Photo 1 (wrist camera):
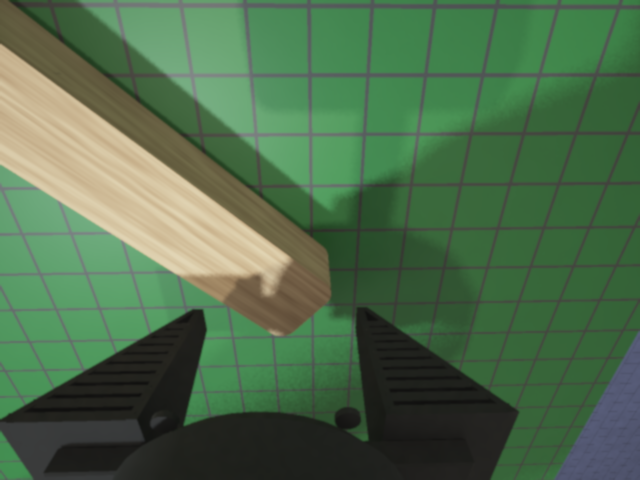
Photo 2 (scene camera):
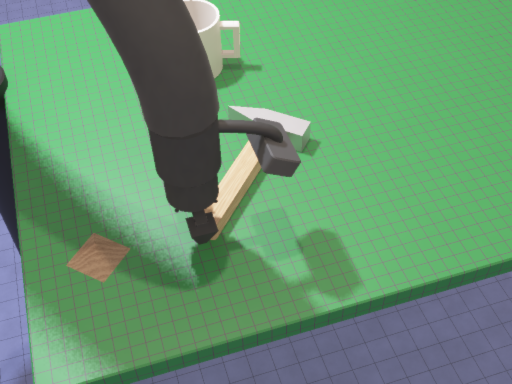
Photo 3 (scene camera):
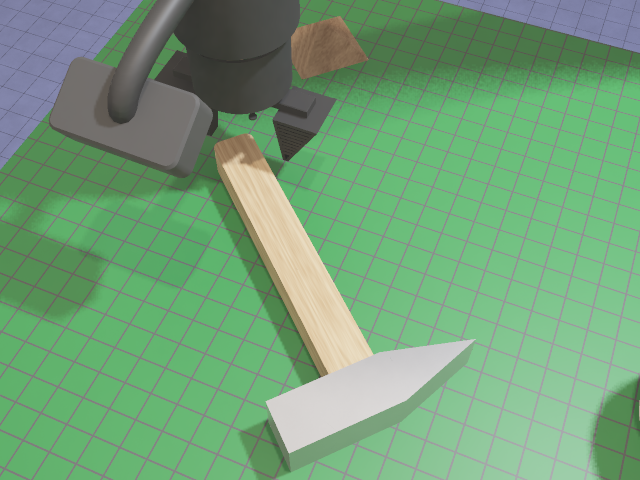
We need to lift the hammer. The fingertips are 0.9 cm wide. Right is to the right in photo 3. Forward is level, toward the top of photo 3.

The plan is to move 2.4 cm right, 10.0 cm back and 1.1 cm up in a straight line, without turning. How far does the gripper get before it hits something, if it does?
About 1.6 cm
